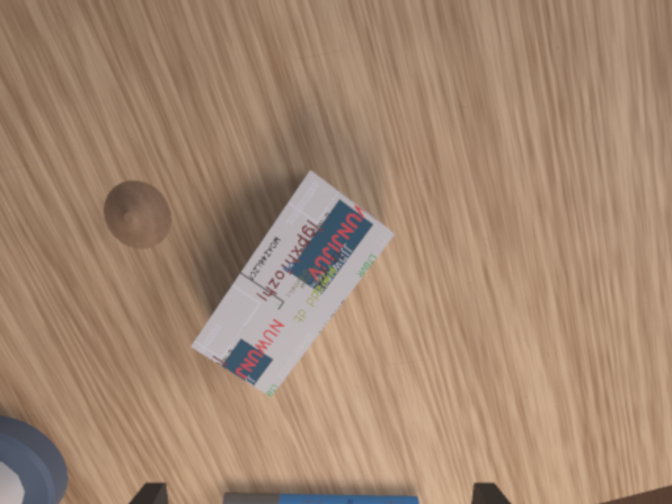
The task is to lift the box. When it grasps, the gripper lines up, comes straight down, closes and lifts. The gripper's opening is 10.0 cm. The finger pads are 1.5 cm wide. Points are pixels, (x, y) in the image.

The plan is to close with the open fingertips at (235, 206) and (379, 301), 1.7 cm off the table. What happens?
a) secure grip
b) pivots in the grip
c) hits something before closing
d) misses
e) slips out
a
